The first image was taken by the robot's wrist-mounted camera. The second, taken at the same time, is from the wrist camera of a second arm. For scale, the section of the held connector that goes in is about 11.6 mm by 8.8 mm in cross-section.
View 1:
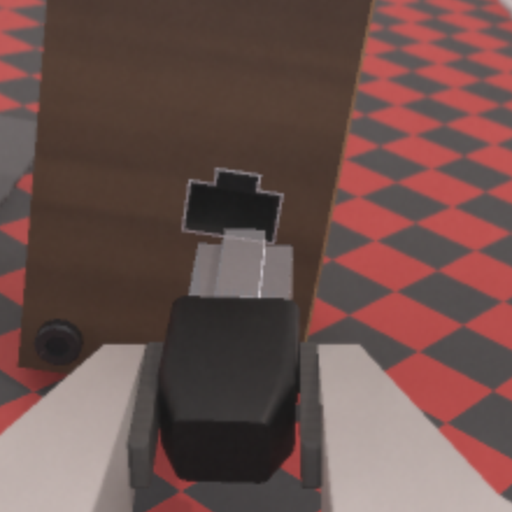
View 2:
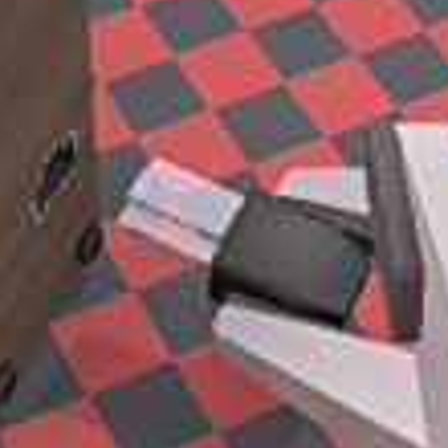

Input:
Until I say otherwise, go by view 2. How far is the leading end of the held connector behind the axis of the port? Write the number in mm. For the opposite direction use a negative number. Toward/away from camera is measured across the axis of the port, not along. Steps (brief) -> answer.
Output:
View 2: tip at (135, 199), port at (55, 177)
View 1: tip at (245, 266), port at (232, 212)
Let g be the gap along the axis, d the offset away from view 2's camera, and s the offset downward in view 2
s ≈ -0.9 mm
In view 2 it looks 11.8 mm out along the axis: 0.94 g + 0.33 d = 11.8
In view 1 it looks 6.5 mm out along the axis: 0.42 g + 0.76 d + 0.5 s = 6.5
Solving: g = 11.6 mm, d = 2.7 mm
Answer: 2.7
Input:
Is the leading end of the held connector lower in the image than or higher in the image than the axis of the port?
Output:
higher
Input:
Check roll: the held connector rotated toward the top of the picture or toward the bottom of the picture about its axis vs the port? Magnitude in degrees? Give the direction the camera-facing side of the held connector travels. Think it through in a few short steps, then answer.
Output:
Across its tip, its midline runs from (116, 231) to (153, 168)
Matched to the port, that would run from (116, 227) to (153, 171)
So it's rolled about 9° toward the bottom of the picture
Answer: 9° down
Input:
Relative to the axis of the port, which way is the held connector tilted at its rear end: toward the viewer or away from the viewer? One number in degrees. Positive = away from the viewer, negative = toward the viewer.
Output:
4
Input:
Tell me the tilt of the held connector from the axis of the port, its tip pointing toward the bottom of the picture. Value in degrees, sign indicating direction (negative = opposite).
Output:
-5
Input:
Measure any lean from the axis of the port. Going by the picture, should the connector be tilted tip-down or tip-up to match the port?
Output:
tip-down
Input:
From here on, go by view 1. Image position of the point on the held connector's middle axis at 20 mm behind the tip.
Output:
(233, 364)
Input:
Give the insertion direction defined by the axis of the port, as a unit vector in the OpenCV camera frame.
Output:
[0.00, -0.45, 0.89]
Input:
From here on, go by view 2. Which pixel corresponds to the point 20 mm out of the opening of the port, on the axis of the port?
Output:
(181, 222)
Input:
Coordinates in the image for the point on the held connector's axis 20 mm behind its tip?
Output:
(261, 257)
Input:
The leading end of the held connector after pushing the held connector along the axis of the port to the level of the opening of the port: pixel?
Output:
(63, 173)
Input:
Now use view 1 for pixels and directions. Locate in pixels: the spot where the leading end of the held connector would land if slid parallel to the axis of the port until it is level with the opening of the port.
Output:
(248, 226)
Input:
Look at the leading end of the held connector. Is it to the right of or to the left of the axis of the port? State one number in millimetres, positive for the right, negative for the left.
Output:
2.3
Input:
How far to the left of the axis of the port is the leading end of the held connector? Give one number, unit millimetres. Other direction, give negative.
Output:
-2.3
